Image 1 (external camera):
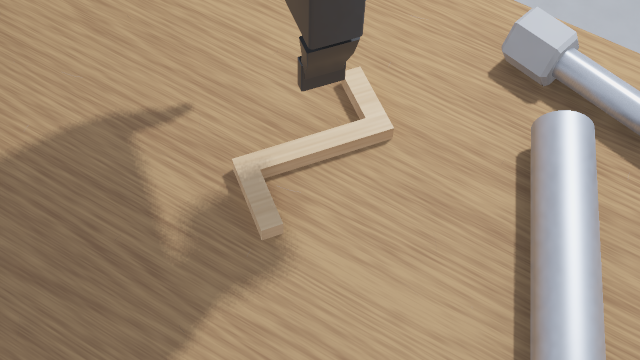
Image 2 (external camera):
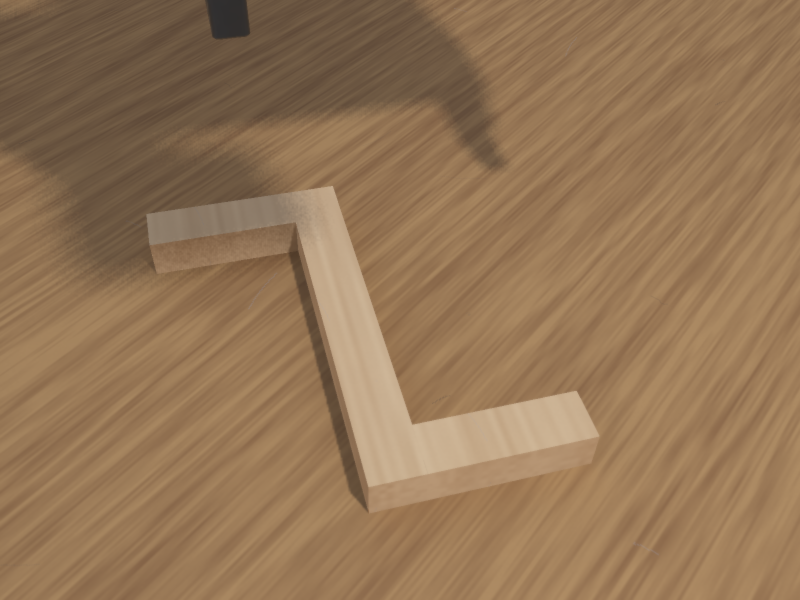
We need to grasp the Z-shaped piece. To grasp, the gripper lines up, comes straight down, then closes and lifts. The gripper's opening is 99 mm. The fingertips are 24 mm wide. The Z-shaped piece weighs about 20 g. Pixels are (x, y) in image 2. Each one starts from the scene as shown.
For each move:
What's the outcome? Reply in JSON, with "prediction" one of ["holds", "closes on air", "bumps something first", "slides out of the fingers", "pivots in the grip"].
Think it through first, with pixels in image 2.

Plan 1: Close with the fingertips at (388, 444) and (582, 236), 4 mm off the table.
Way in: a finger hits the Z-shaped piece at (349, 403).
Answer: {"prediction": "bumps something first"}

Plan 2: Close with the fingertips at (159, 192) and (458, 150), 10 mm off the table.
Way in: a finger hits the Z-shaped piece at (146, 215).
Answer: {"prediction": "bumps something first"}

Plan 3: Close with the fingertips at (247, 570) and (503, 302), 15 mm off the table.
Way in: clear.
Between the pads: nothing. They close 3 mm short of it.
Answer: {"prediction": "closes on air"}
